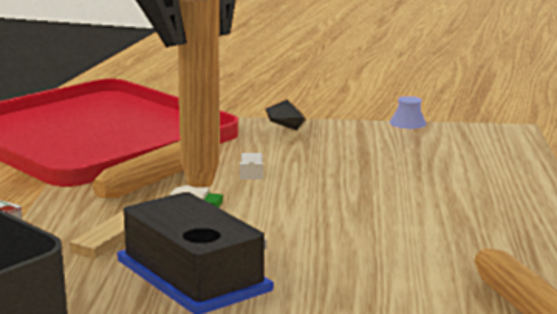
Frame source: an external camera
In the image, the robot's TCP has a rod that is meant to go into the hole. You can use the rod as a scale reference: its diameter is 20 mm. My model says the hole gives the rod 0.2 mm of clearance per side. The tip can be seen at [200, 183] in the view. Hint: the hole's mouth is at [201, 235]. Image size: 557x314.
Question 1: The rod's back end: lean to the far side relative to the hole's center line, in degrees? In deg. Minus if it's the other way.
0
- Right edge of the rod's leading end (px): [212, 183]
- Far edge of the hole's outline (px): [201, 227]
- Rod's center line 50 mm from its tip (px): [199, 88]
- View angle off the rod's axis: 69 deg
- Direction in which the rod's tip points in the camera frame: [0.01, 0.90, 0.45]
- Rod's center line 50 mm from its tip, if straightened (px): [199, 88]
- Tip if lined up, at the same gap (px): [200, 183]
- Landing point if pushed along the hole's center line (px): [201, 235]
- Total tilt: 0 deg
